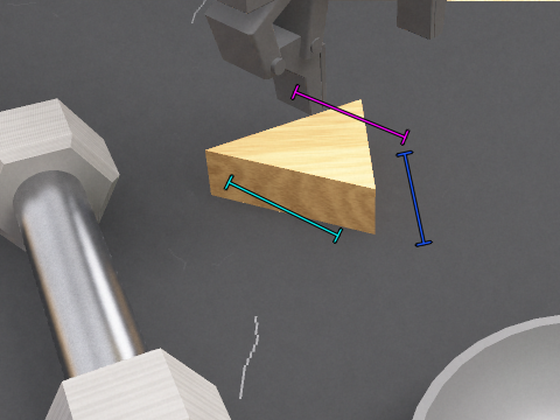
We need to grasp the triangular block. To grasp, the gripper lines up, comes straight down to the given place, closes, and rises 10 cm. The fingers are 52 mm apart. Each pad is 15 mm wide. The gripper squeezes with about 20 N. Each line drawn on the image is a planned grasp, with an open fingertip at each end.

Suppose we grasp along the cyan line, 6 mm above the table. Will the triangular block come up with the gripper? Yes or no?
No
